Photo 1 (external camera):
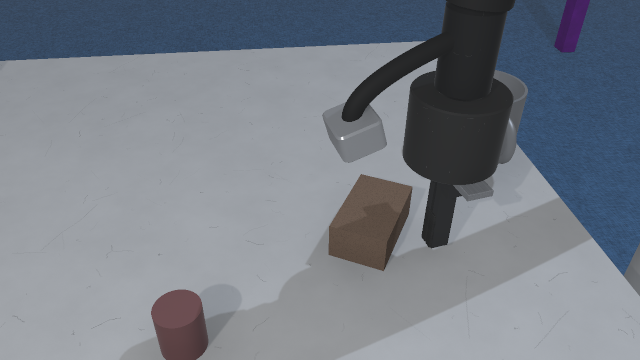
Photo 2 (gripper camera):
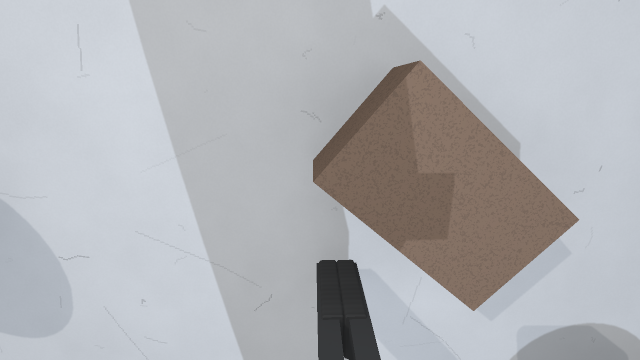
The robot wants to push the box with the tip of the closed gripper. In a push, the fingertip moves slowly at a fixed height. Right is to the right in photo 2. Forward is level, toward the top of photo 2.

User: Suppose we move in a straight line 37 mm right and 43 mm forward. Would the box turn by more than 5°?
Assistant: No.
